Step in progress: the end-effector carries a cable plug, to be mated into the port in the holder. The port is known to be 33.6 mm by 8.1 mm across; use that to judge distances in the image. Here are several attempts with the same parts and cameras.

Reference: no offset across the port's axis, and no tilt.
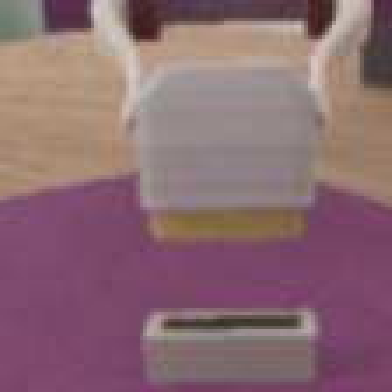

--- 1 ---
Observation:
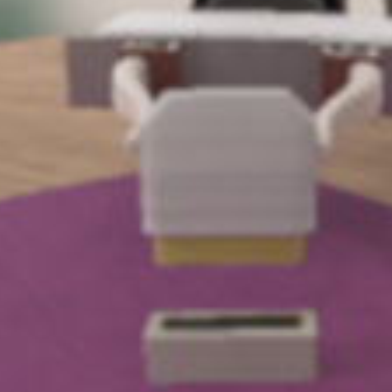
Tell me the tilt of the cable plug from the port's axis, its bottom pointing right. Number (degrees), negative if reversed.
0
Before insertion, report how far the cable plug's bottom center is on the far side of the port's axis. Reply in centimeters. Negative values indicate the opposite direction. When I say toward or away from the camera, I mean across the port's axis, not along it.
0.00
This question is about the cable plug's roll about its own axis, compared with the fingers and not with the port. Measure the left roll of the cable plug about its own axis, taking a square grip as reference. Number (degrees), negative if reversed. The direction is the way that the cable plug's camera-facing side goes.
-3
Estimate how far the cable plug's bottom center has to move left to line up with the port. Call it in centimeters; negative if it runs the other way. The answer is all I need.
+0.01
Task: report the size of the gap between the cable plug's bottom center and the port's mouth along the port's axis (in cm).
1.56 cm

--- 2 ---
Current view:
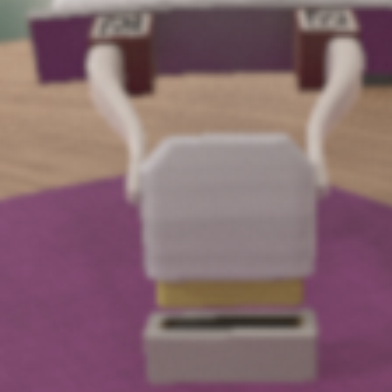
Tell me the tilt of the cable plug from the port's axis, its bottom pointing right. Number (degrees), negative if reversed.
0
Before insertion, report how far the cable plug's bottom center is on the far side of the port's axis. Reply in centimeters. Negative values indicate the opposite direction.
0.00
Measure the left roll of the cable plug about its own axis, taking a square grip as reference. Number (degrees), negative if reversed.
+2
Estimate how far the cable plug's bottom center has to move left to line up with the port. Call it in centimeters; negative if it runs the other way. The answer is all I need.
0.00
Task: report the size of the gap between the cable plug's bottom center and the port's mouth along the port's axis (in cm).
0.54 cm
